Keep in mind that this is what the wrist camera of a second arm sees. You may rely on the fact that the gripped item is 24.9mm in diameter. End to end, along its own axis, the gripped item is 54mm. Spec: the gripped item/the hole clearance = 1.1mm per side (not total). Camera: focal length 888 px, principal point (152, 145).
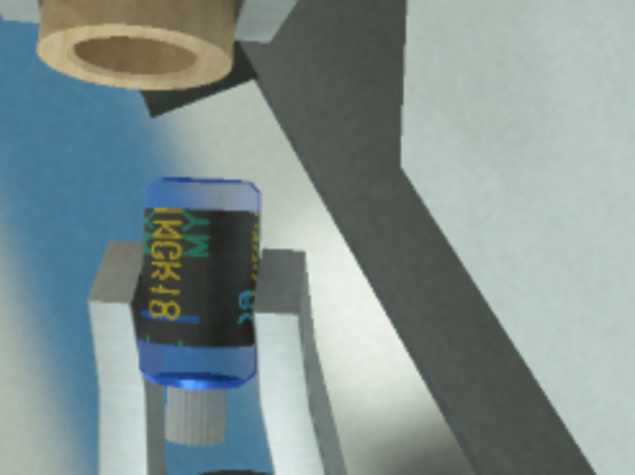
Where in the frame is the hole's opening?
(134, 60)
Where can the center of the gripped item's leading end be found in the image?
(203, 180)
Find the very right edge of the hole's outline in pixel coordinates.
(196, 65)
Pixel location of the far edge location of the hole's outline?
(135, 79)
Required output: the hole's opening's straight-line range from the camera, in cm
19.4 cm
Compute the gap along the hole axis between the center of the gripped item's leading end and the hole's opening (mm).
24.6 mm
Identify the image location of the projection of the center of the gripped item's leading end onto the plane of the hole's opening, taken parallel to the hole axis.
(210, 71)
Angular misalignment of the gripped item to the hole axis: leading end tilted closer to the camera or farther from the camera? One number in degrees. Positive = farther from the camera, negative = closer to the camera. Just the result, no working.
-8
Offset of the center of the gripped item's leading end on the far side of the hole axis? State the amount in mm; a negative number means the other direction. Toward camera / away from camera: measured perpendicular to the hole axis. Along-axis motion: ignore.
+4.0
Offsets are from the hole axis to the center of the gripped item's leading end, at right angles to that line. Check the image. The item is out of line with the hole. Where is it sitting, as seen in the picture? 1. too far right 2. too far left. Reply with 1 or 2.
1
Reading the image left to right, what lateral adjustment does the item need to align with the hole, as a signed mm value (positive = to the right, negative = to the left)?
-16.7 mm
